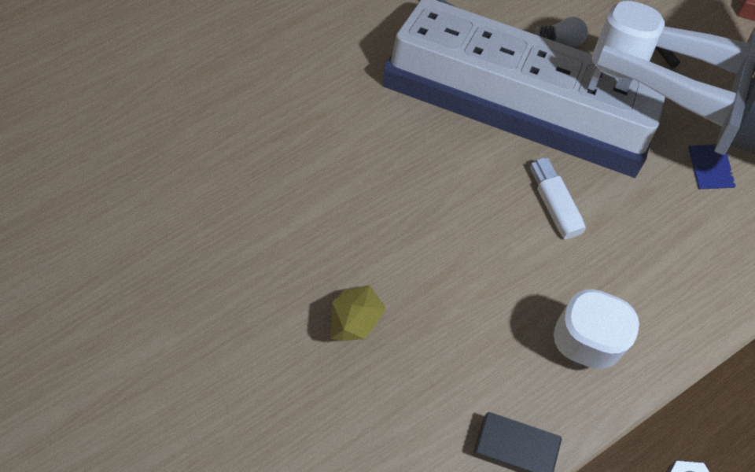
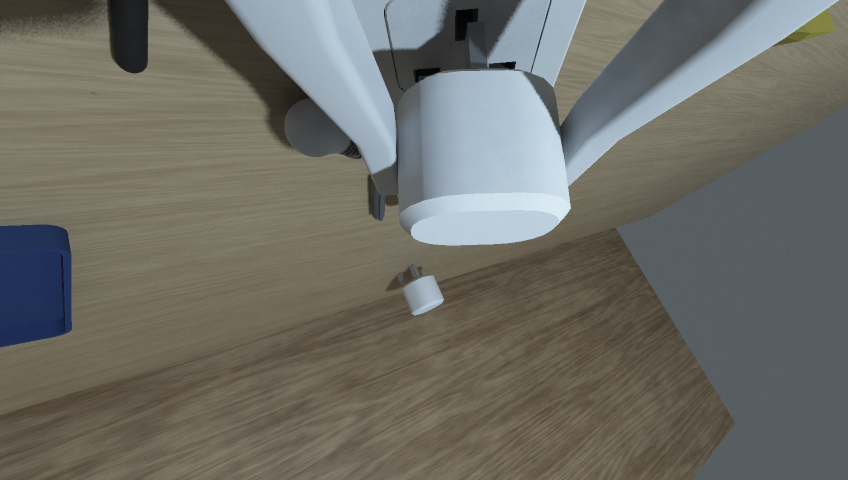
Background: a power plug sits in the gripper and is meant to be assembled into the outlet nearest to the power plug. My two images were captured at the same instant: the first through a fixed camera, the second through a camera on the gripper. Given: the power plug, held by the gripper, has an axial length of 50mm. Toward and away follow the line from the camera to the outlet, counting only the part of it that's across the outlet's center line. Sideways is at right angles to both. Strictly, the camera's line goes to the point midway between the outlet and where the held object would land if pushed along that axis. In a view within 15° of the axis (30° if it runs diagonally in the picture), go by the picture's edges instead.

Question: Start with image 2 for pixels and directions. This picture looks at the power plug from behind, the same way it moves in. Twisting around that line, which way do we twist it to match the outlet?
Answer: Counterclockwise.
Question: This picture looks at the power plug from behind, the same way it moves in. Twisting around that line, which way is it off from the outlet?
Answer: Clockwise.
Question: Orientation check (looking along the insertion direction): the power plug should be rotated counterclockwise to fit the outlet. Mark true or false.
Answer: True
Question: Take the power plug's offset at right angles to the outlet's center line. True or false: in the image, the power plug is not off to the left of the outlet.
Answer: True
